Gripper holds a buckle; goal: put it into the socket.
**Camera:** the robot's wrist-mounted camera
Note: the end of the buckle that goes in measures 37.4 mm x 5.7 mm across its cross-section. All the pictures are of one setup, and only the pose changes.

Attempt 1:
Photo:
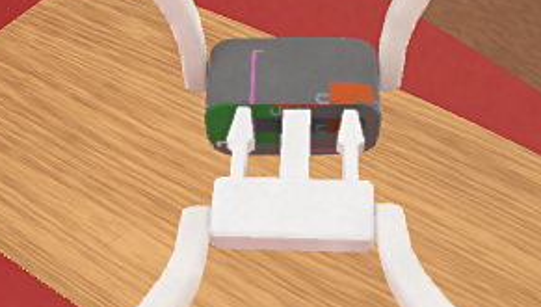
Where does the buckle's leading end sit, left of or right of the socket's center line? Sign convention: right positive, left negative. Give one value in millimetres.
-0.3
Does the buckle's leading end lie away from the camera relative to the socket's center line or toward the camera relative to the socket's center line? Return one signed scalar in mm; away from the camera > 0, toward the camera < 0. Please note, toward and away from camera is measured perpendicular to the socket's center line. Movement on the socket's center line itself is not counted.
-6.5
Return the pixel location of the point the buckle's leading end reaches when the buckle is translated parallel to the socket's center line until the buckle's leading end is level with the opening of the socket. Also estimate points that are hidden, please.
(297,111)
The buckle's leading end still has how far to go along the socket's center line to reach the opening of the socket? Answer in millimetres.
1.1 mm

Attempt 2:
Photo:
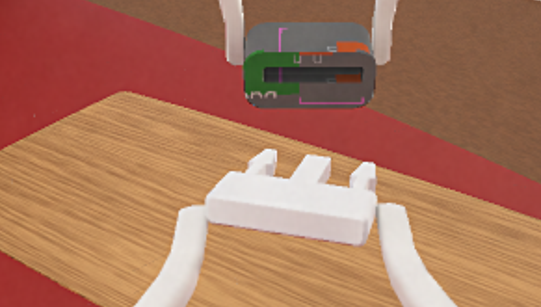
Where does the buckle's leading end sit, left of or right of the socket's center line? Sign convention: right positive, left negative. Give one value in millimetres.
-0.1
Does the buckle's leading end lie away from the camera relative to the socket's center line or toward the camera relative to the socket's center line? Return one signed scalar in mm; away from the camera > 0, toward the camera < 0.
-7.2
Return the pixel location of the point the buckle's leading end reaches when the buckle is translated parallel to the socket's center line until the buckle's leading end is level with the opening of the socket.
(312,58)
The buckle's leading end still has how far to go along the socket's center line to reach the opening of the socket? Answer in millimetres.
67.8 mm

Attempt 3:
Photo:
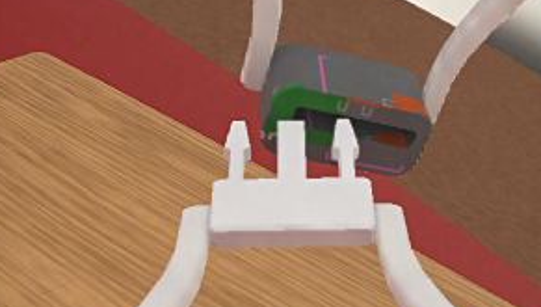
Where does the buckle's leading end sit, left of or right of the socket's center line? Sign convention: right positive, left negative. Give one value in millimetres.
-18.7
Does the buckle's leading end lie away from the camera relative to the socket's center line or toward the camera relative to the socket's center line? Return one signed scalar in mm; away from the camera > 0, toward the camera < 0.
-7.9
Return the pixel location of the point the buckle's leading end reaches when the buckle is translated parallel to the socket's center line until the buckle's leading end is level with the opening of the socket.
(290,115)
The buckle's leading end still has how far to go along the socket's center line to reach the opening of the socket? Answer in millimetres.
5.7 mm

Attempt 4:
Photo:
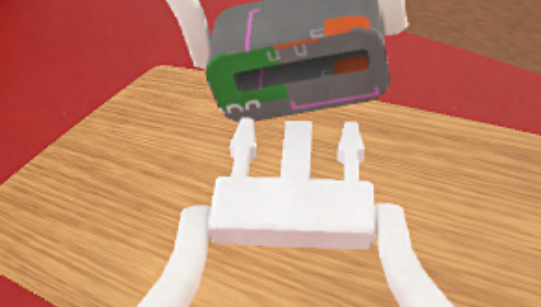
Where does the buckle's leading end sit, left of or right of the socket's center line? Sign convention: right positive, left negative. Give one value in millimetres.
-0.6
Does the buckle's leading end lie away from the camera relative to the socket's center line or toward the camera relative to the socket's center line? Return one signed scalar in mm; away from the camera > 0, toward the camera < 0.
15.0
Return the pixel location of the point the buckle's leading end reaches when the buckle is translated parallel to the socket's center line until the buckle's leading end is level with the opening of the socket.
(299,111)
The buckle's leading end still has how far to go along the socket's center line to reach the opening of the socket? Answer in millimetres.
7.3 mm

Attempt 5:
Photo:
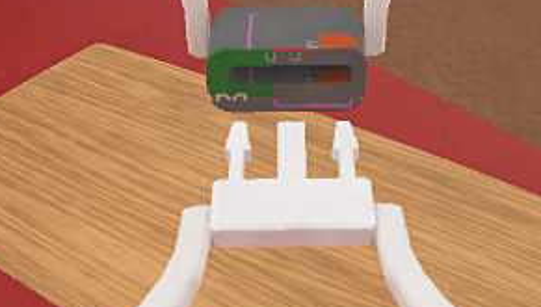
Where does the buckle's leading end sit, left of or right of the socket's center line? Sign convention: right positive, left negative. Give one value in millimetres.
0.0
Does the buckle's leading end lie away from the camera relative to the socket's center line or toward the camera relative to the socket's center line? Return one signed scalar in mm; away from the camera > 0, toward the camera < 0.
0.0
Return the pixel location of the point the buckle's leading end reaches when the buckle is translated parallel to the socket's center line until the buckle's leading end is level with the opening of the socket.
(291,74)
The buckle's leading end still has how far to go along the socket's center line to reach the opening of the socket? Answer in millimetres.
26.5 mm

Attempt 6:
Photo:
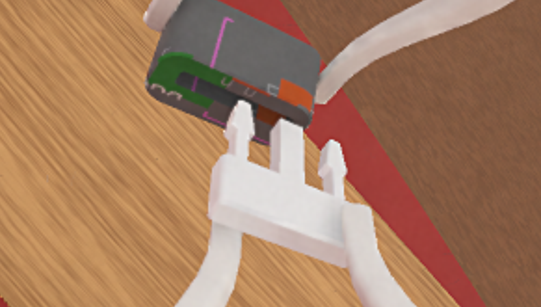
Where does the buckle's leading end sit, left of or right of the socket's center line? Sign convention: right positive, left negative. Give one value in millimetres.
16.5
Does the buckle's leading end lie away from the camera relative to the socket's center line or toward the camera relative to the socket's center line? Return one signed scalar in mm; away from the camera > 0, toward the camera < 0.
-5.5
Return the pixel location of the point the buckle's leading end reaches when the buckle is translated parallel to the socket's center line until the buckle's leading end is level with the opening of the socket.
(291,101)
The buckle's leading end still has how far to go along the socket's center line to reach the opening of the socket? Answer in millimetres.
10.0 mm

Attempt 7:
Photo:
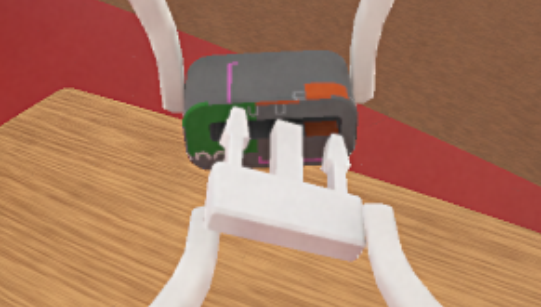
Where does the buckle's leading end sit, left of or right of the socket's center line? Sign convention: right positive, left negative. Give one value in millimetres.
3.0
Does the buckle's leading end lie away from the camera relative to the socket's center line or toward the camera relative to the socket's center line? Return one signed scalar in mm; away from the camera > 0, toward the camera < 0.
-1.6
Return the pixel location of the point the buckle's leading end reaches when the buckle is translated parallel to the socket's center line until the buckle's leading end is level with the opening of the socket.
(285,123)
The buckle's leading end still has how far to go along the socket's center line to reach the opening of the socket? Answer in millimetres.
2.5 mm

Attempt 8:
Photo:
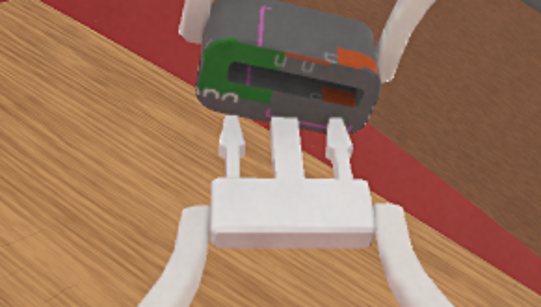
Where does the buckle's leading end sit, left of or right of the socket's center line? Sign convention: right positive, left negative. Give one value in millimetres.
-3.6
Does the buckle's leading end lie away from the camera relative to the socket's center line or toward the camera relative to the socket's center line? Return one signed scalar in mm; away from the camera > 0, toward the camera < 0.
11.3
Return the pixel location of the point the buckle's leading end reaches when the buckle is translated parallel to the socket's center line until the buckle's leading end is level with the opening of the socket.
(283,115)
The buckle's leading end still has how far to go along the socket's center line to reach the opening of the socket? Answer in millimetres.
3.5 mm
